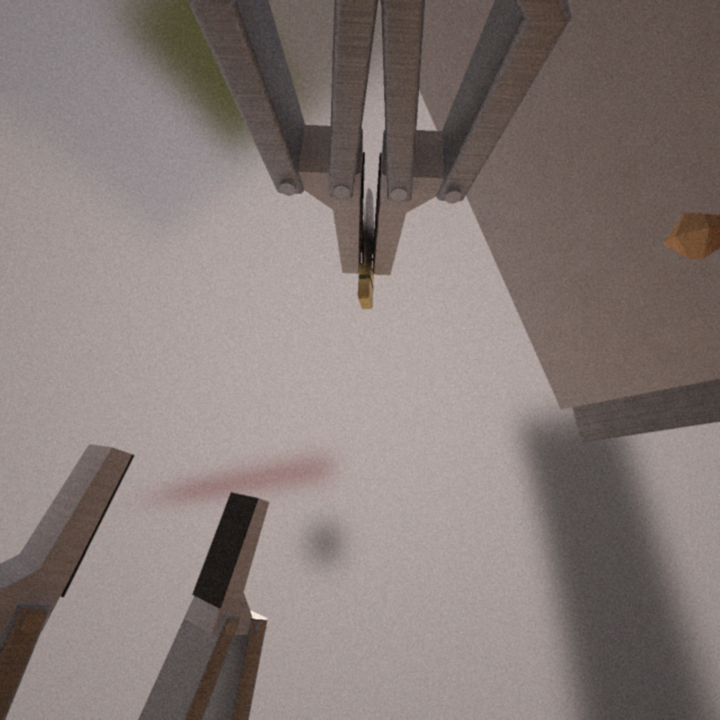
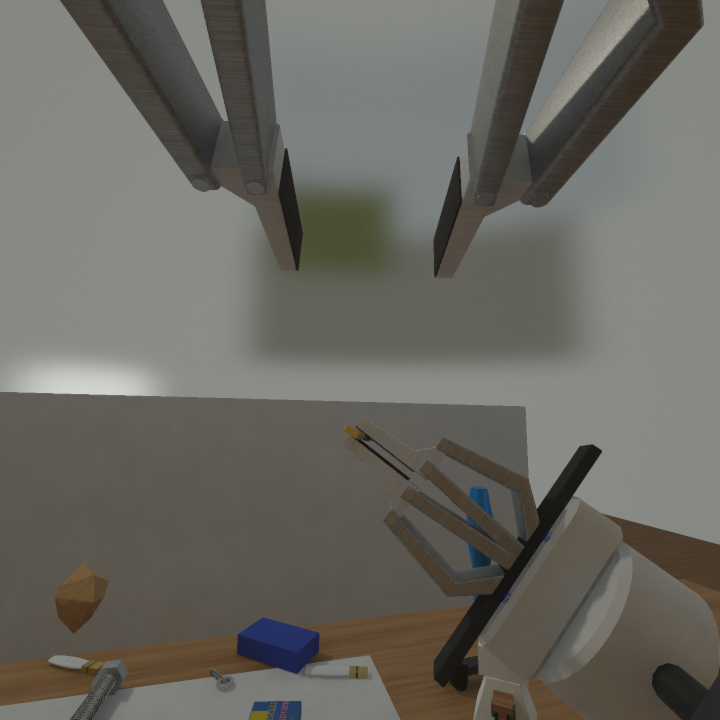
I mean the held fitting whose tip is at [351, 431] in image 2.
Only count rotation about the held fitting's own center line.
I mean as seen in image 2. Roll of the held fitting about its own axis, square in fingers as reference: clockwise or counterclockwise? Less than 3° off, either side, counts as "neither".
Counterclockwise
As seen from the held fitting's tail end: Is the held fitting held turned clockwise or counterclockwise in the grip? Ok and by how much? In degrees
Clockwise, 11°
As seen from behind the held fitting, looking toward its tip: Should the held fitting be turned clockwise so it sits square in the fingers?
No
